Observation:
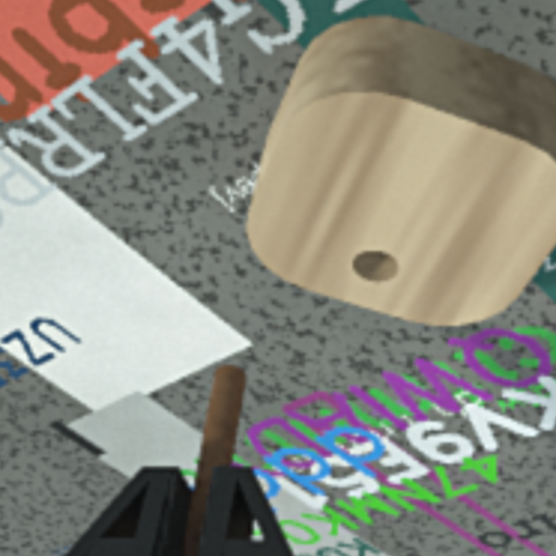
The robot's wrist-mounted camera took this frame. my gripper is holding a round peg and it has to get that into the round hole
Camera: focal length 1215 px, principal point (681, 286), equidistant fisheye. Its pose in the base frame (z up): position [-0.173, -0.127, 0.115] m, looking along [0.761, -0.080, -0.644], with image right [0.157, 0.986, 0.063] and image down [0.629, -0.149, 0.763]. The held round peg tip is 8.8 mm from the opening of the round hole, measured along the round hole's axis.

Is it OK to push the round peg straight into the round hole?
No. Move the round peg 16 mm to the right and 16 mm nearer to the camera. Then slide it straight in.

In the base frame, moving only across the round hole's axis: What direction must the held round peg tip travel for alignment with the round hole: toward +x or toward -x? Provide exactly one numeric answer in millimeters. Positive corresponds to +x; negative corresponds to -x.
-6

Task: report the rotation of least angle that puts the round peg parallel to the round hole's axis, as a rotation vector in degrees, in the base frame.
[0, -1, 0]

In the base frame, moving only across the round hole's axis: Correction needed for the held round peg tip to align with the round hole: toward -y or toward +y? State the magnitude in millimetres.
+y, 22 mm

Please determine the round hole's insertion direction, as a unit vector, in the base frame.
[0.00, 0.00, -1.00]

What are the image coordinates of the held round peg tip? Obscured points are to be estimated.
(231, 372)

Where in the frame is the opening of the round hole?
(375, 266)

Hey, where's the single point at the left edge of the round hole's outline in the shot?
(352, 262)

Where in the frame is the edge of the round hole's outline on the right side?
(398, 270)

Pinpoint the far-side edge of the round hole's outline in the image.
(372, 281)

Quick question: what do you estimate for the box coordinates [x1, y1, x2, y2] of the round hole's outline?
[352, 250, 399, 281]

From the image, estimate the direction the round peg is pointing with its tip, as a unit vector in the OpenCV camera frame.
[-0.06, -0.77, 0.63]

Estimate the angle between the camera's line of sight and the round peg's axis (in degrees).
56°

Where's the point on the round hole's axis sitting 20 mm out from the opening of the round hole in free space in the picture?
(359, 395)

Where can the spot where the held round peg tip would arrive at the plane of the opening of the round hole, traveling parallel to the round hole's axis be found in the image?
(242, 320)
